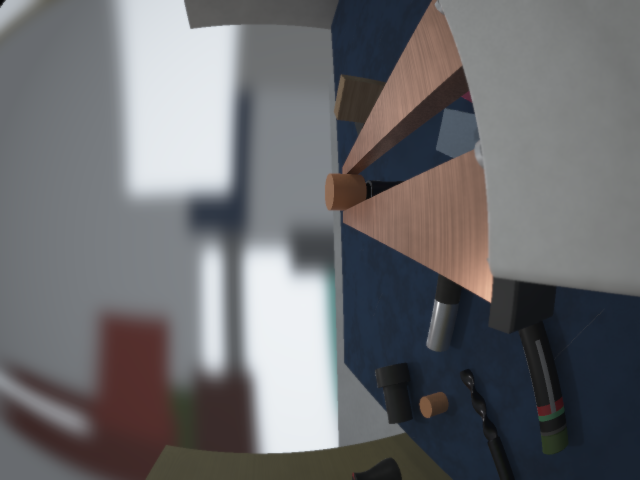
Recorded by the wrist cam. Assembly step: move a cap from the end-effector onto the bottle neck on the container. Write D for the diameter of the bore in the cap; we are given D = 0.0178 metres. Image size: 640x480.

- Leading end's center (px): [359, 192]
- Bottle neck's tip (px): [367, 193]
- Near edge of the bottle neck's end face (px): [372, 193]
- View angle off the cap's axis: 68.8°
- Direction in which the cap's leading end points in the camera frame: [0.97, -0.04, 0.24]
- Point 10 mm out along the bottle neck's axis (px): [352, 192]
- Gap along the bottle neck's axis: 7 mm
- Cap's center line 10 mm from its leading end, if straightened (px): [343, 191]
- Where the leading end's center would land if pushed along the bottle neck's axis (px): [371, 193]
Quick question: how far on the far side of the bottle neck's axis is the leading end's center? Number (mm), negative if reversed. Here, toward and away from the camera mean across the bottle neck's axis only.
-7
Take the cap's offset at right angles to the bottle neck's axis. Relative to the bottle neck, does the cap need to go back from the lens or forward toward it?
Back from the lens, 7 mm.
